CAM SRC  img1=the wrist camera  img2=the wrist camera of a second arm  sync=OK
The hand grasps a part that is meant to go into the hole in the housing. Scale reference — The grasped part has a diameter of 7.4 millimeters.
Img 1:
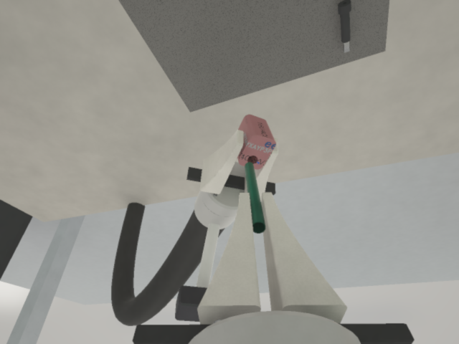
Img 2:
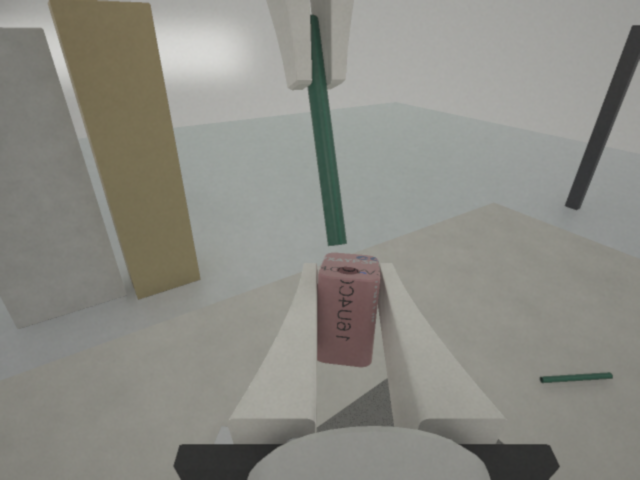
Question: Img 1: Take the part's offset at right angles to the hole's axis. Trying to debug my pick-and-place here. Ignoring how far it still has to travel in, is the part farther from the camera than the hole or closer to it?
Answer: Closer
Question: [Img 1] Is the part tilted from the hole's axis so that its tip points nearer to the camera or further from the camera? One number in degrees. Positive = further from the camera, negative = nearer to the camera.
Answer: 17
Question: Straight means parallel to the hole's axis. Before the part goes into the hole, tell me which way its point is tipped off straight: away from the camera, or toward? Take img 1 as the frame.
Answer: Away
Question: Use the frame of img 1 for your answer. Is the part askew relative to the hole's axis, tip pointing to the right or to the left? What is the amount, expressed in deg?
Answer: right, 2 deg
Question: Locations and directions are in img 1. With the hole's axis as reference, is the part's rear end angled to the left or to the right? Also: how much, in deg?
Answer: left, 2 deg
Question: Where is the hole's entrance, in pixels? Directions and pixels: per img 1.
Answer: x=252, y=159
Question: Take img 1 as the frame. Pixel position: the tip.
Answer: x=249, y=166
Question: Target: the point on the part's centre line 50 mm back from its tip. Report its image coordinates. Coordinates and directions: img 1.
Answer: x=253, y=196
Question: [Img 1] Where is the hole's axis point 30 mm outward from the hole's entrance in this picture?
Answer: x=259, y=183
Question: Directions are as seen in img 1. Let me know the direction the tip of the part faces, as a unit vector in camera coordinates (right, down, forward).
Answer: [0.01, -0.39, 0.92]
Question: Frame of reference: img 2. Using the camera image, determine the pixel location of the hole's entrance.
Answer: x=347, y=270
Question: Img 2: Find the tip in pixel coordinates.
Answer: x=337, y=244
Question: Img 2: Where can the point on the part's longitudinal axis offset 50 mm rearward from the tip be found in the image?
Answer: x=320, y=111
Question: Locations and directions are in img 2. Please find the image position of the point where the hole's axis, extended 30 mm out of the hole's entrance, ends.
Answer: x=353, y=192
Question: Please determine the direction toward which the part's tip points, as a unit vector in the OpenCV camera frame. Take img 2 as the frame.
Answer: [0.13, 0.99, 0.03]
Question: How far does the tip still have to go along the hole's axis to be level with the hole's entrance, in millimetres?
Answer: 10.0 mm
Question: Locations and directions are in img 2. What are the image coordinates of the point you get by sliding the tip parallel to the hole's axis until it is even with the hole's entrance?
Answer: x=335, y=270
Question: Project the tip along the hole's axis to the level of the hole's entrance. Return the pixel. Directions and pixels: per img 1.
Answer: x=247, y=159
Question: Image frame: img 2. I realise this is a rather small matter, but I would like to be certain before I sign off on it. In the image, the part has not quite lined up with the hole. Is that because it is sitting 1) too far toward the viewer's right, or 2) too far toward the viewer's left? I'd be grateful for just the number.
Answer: 2
